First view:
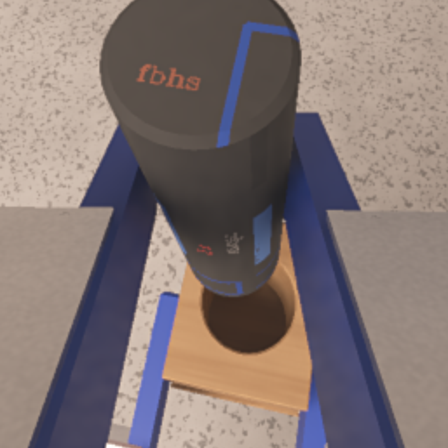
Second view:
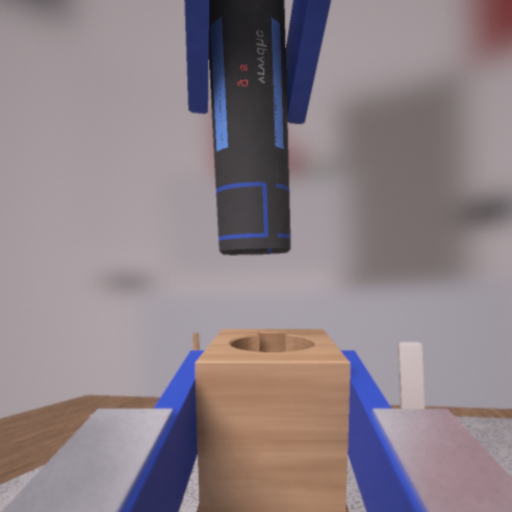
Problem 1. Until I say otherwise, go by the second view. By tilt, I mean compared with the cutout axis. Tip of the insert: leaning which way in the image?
Right
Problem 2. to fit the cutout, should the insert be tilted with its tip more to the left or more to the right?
left
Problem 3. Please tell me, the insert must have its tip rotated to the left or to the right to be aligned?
To the left.
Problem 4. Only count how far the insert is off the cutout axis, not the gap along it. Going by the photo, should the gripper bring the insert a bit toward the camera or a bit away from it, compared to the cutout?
A bit toward the camera, 8 mm.
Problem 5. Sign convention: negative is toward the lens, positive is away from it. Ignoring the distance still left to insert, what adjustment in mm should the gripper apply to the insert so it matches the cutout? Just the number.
-8
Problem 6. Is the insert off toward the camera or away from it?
away
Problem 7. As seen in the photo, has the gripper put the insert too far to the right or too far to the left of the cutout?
It has put it too far to the left.
